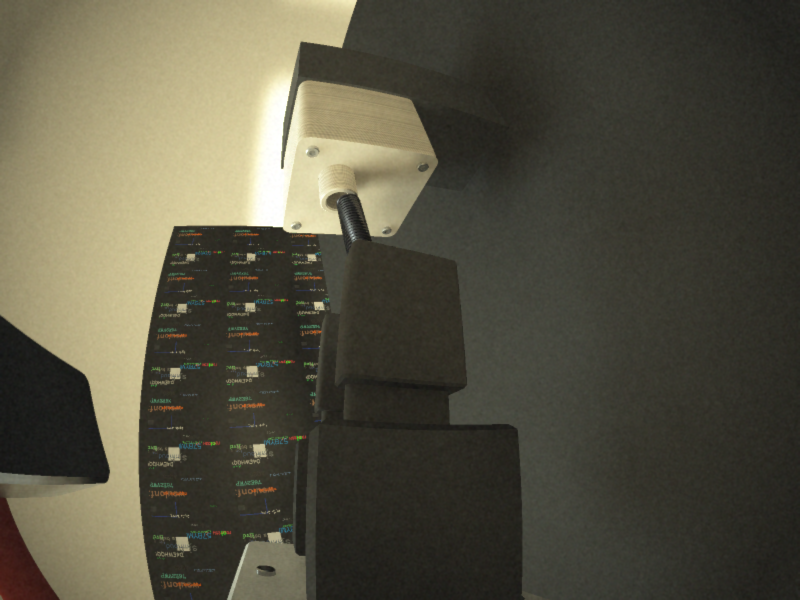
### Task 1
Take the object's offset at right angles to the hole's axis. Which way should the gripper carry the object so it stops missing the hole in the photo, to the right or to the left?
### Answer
It should carry it to the left.
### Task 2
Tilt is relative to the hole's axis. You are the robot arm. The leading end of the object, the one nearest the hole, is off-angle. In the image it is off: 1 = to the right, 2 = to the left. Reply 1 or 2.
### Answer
2
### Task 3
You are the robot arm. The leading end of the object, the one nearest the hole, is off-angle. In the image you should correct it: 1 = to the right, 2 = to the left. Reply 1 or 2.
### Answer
1
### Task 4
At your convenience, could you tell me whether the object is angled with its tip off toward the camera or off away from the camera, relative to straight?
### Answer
Away
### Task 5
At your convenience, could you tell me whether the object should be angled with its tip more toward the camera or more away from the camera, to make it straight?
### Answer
Toward
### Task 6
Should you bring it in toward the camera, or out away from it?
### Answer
Out away from it
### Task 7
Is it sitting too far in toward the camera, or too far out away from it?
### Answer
Too far in toward the camera
